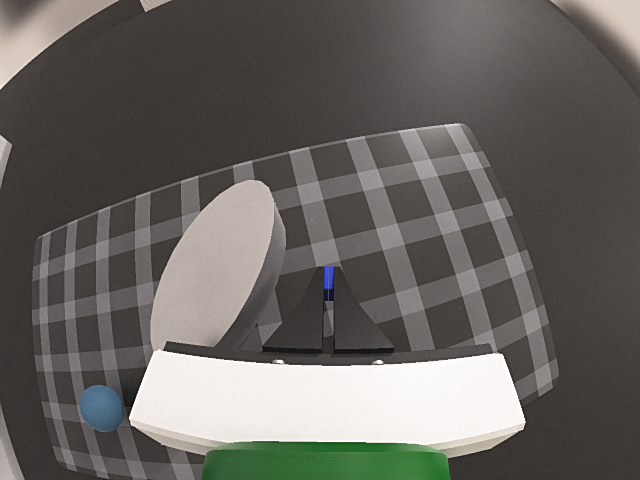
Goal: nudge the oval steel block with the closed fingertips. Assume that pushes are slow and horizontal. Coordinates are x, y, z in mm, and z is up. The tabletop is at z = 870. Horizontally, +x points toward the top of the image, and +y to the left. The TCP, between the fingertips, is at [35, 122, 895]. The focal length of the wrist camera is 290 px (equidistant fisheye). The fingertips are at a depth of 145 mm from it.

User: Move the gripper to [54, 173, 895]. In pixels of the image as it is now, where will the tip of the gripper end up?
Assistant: [235, 238]

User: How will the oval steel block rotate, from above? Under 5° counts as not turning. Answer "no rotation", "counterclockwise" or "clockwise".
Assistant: counterclockwise

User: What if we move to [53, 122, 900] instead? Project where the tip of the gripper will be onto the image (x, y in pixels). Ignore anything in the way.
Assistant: [328, 235]

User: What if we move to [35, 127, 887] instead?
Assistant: [320, 275]

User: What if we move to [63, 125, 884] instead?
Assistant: [323, 227]

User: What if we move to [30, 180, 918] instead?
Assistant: [201, 272]
